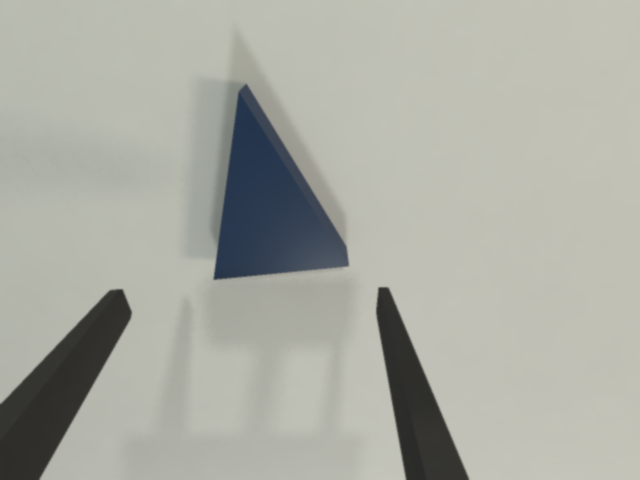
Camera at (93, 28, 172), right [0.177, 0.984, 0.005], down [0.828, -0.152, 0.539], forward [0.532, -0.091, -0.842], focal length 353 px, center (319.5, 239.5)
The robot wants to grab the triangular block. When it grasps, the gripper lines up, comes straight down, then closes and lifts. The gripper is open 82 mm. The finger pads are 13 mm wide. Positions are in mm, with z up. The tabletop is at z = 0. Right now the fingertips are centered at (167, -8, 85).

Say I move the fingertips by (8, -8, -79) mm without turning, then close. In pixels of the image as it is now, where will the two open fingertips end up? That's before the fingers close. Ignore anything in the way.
(186, 212) and (341, 211)

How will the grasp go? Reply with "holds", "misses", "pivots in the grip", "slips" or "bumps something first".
holds
